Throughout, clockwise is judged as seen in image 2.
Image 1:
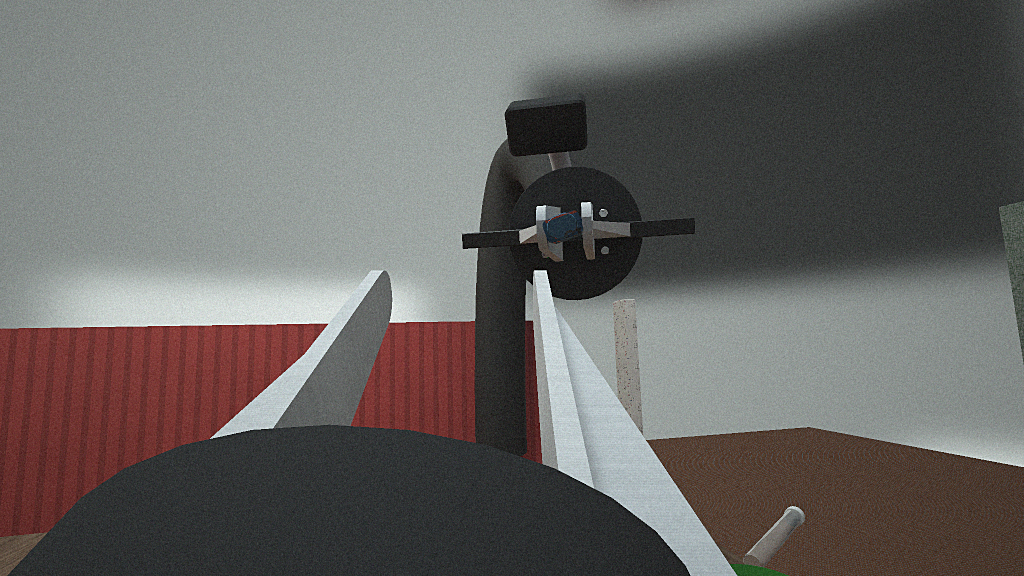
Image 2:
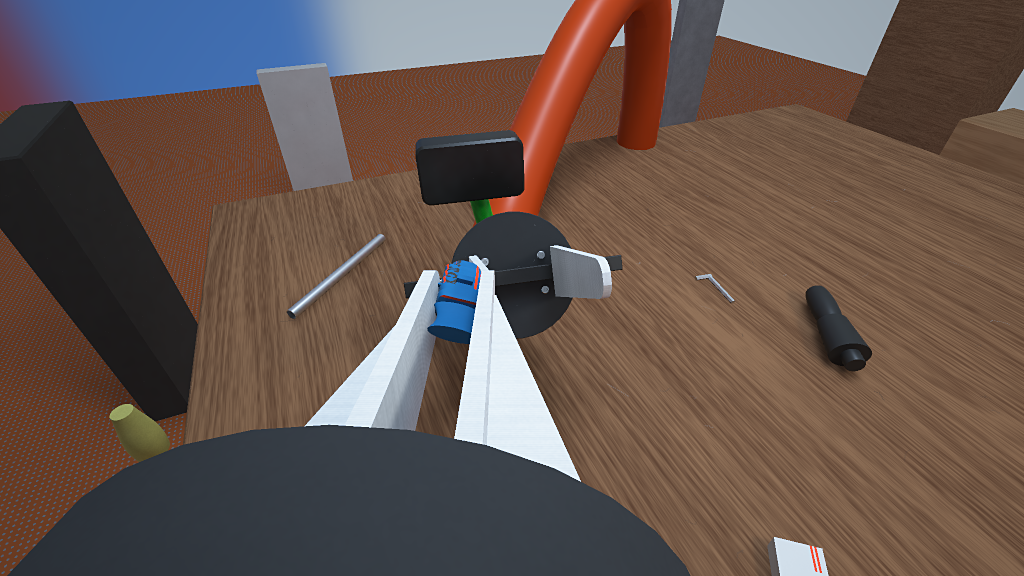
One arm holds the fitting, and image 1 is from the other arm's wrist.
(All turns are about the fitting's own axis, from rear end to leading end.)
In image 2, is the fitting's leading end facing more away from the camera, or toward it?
Away
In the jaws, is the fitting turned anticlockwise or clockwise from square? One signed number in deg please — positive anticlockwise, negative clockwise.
-16
